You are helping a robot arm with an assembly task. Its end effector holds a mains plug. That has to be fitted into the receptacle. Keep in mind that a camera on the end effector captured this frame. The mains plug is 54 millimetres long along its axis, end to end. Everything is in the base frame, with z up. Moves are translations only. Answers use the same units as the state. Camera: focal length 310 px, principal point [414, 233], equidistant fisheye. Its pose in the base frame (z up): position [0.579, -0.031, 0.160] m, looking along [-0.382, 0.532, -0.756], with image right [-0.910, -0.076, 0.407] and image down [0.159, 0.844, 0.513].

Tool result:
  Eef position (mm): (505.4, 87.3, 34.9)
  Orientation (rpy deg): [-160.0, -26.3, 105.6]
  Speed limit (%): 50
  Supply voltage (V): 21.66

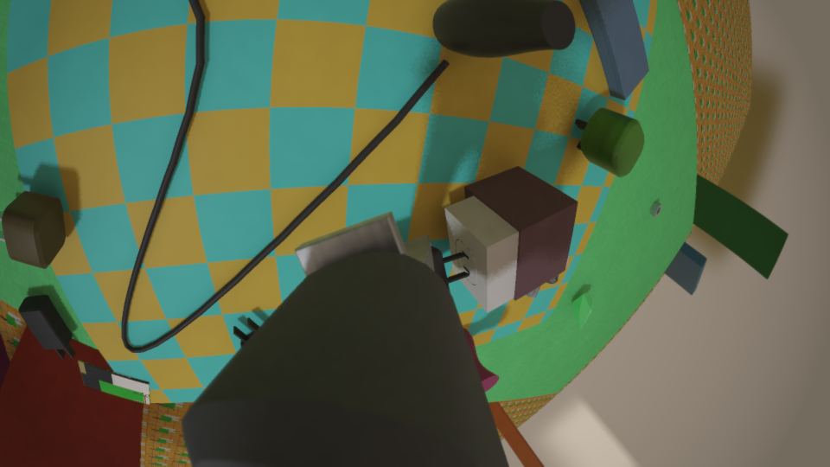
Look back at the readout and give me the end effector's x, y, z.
(505.4, 87.3, 34.9)
